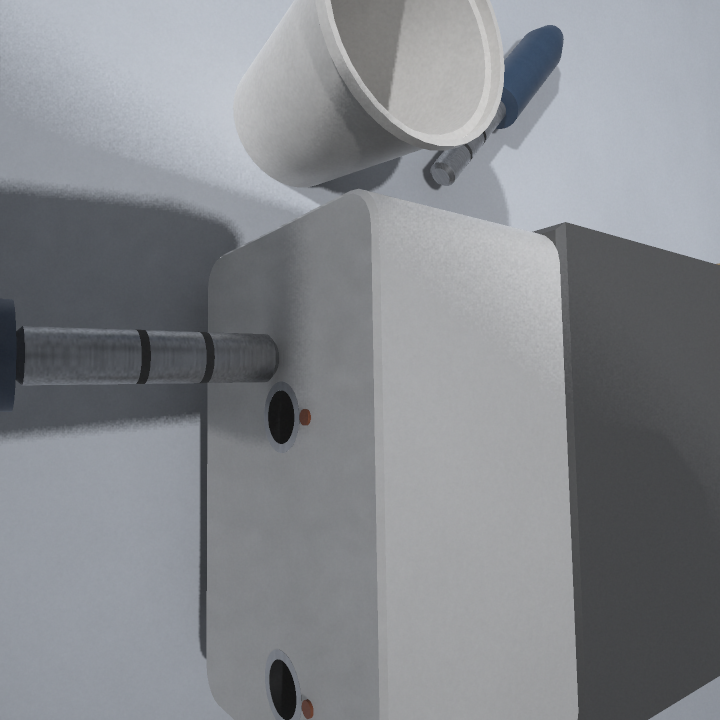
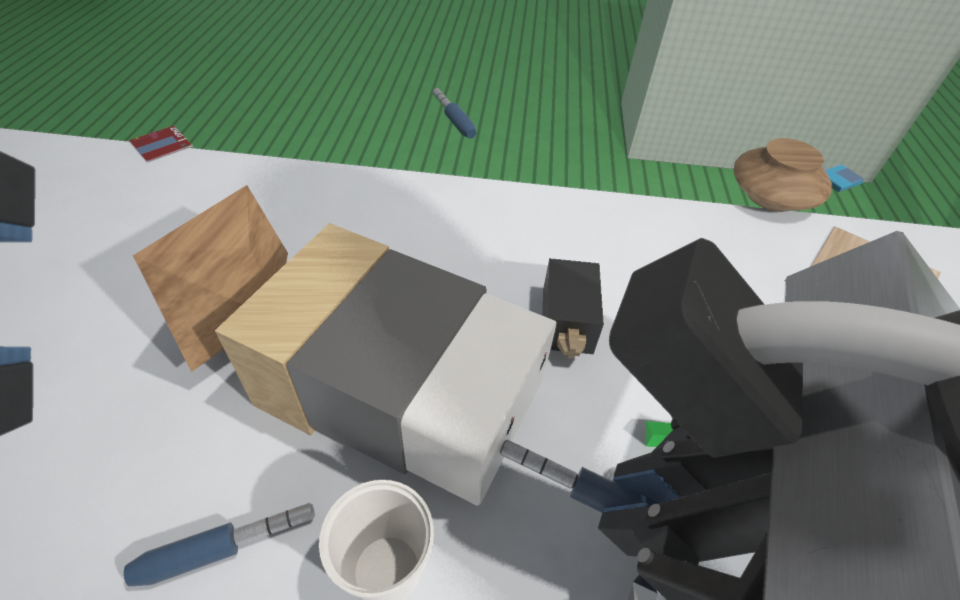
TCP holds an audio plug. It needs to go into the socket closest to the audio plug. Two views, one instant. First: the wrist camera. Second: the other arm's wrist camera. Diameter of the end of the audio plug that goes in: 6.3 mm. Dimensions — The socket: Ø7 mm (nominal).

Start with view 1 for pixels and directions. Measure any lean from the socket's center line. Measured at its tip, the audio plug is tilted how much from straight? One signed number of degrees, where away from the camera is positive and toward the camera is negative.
-3°
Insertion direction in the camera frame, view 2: [-0.90, -0.36, 0.26]
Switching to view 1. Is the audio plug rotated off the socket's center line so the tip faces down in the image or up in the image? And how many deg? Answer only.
Up, 1 degree
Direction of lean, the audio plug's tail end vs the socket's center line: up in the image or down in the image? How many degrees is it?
Down, 1 degree
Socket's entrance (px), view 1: (281, 417)
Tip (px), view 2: (501, 446)
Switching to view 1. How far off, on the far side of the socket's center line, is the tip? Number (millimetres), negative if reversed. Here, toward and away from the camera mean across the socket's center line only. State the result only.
+2.2
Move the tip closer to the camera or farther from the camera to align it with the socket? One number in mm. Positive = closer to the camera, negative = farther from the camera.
+2.2
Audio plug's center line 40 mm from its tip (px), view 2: (601, 494)
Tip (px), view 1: (271, 358)
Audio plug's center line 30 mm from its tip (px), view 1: (11, 355)
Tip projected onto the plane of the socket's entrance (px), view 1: (273, 358)
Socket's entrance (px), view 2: (510, 427)
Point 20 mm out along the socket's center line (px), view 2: (558, 449)
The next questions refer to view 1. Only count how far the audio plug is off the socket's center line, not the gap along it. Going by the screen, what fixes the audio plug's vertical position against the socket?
Bring it lower
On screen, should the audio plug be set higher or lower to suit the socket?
lower
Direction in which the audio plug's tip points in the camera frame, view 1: [0.84, 0.01, 0.55]
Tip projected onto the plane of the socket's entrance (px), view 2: (501, 445)
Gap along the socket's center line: 0.3 mm
